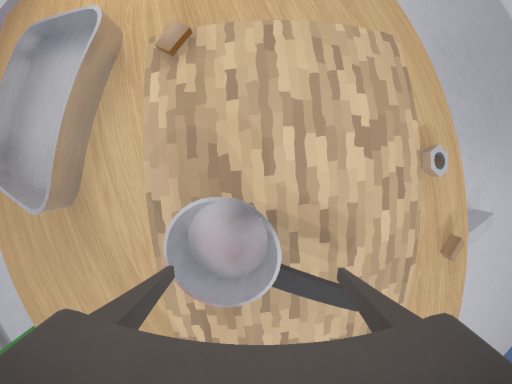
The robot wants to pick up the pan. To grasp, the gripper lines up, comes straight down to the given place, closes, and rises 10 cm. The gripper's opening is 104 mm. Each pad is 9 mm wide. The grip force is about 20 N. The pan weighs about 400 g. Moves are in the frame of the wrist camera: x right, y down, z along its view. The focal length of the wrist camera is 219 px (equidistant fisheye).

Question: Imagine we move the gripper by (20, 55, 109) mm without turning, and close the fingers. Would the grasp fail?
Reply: Yes

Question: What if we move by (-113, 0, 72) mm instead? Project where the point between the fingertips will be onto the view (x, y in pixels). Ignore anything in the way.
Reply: (144, 242)

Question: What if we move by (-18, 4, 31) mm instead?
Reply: (231, 265)
